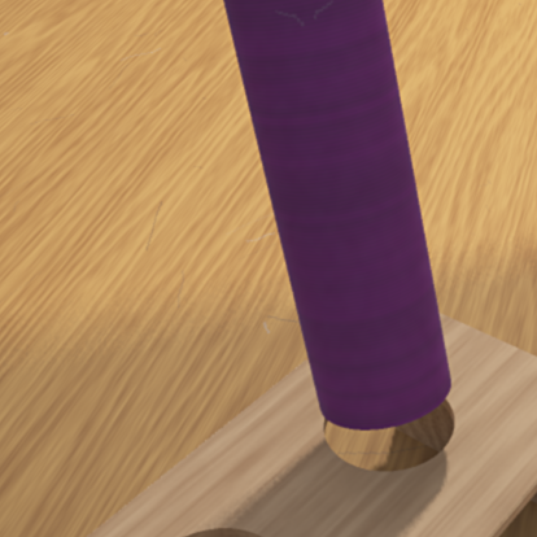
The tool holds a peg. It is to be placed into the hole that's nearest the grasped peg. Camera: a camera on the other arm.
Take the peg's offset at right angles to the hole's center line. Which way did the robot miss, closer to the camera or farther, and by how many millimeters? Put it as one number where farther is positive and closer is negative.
-4.5 mm

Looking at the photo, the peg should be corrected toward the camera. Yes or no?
No

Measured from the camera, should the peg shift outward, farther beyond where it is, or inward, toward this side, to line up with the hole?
Outward

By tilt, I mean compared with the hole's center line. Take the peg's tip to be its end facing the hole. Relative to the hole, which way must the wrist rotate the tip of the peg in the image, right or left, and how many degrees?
Left, 7.9 degrees

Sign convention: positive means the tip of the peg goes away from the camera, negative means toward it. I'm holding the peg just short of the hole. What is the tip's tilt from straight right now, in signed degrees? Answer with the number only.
-12.7

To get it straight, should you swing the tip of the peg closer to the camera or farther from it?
farther
